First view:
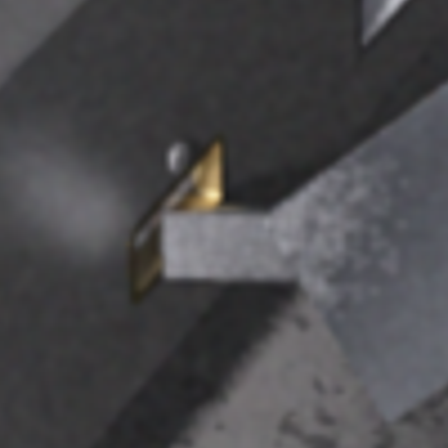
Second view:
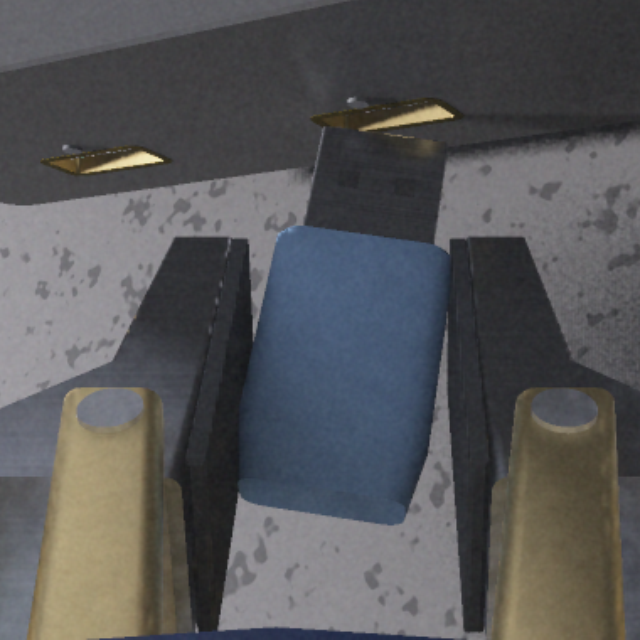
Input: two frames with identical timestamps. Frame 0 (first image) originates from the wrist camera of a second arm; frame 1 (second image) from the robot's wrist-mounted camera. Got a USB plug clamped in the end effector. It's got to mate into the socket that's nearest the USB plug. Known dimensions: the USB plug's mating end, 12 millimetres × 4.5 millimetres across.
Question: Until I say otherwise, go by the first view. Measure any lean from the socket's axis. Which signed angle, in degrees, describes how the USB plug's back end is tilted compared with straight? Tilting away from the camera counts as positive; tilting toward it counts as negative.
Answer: -9.7°
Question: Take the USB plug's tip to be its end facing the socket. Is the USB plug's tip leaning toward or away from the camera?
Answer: It's leaning away from the camera.
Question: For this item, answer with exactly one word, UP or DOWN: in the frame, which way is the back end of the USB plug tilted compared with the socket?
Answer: UP
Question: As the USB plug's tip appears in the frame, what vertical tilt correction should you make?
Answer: Tip tilted up
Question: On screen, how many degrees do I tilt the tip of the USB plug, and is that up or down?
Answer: 13.7°, up
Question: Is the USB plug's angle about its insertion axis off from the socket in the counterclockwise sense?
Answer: No.
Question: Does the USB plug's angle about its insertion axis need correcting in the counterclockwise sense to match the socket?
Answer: Yes.
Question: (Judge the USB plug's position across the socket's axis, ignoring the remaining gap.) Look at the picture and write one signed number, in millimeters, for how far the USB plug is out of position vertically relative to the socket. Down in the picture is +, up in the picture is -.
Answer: +0.9 mm
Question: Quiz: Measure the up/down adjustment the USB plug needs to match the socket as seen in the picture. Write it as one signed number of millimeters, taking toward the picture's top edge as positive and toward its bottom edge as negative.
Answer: +0.9 mm
